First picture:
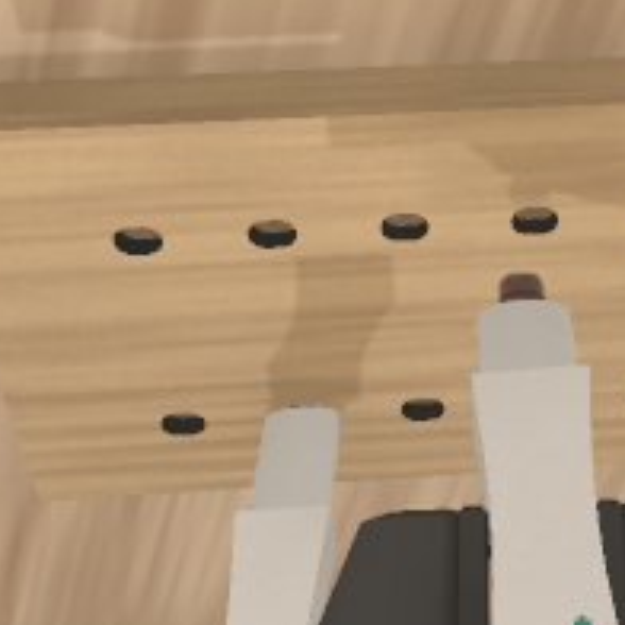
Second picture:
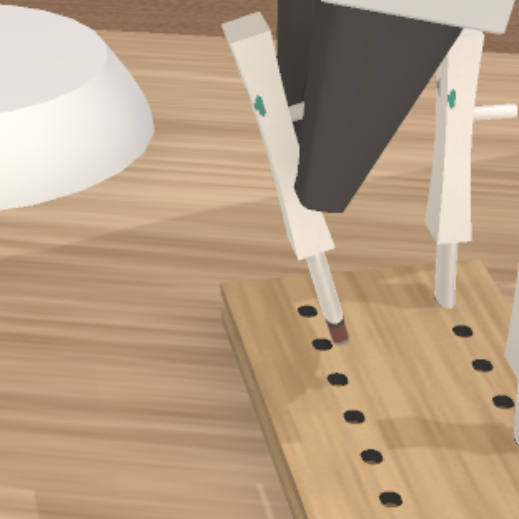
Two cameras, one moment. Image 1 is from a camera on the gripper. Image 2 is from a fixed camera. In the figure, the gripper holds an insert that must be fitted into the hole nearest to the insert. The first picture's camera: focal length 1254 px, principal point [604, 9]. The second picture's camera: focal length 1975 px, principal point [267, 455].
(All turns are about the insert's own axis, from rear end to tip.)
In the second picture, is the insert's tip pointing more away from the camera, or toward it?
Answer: away
